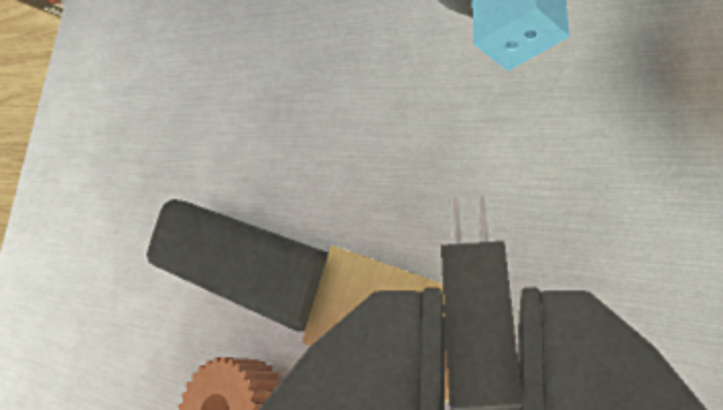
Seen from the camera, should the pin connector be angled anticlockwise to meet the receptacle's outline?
Yes
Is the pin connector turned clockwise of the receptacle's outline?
Yes.
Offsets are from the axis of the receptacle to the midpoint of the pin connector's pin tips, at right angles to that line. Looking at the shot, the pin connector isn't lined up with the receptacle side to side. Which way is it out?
Left
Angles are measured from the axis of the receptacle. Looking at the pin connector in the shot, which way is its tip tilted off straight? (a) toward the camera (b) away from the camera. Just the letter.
b
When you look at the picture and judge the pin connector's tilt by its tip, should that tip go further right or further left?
The tip should go further right.
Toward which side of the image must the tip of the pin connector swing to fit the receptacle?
Right
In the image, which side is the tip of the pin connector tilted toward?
Left
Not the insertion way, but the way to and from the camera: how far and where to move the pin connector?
2.5 mm closer to the camera
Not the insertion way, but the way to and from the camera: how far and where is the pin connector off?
2.5 mm too far from the camera
